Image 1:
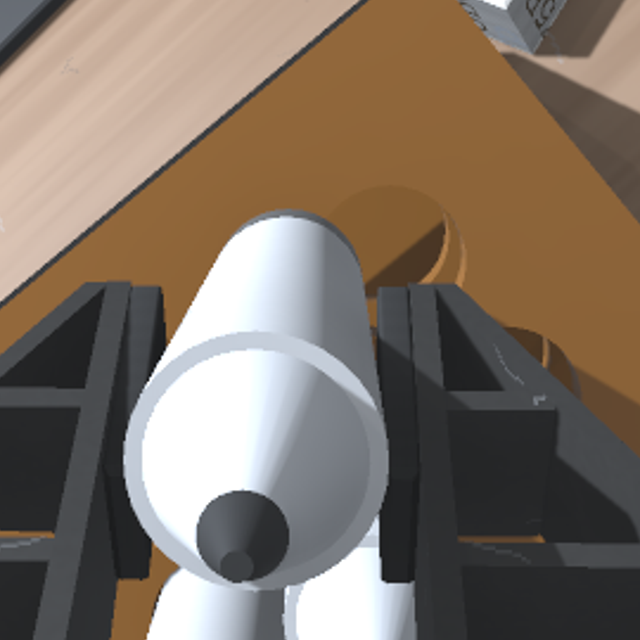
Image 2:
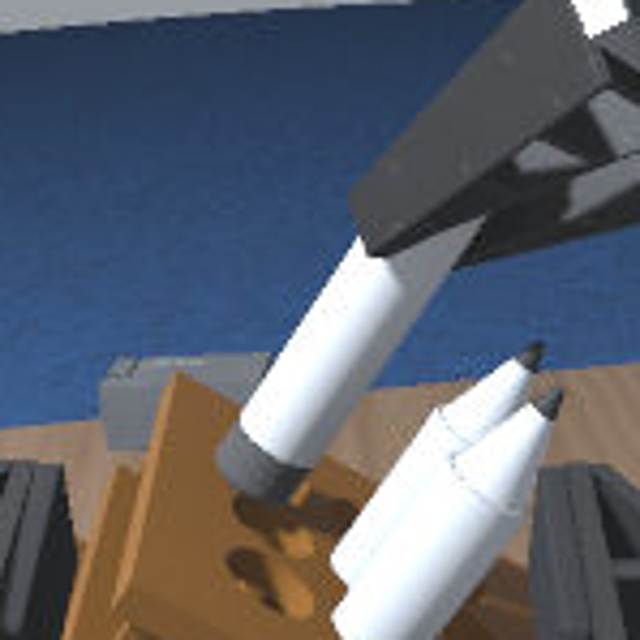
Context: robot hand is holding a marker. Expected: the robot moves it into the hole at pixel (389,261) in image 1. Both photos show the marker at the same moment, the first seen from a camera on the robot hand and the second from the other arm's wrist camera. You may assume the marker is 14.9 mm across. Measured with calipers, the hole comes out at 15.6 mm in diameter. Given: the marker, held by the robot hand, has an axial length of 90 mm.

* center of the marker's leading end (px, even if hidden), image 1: (289, 280)
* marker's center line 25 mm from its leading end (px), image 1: (281, 321)
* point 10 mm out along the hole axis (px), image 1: (393, 275)
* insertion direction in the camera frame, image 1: [0.04, -0.11, 0.99]
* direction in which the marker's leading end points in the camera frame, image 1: [0.04, -0.11, 0.99]
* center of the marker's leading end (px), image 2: (250, 481)
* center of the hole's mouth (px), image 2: (274, 475)
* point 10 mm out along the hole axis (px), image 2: (305, 431)
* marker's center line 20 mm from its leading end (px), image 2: (313, 387)
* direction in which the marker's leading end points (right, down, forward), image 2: [-0.53, 0.78, 0.34]
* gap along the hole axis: 0.7 mm
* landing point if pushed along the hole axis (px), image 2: (248, 484)
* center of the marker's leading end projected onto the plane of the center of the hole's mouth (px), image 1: (289, 279)
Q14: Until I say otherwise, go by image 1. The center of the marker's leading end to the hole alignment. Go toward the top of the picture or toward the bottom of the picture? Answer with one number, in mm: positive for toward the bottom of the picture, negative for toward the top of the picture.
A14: -1.9
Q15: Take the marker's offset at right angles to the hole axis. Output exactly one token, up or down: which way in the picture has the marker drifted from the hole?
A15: down
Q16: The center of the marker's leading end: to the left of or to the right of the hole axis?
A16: left
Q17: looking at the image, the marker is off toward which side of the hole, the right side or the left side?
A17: the left side
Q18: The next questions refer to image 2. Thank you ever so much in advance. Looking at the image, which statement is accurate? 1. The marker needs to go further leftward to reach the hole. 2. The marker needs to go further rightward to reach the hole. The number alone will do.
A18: 2
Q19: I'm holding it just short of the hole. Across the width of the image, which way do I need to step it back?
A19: To the right.
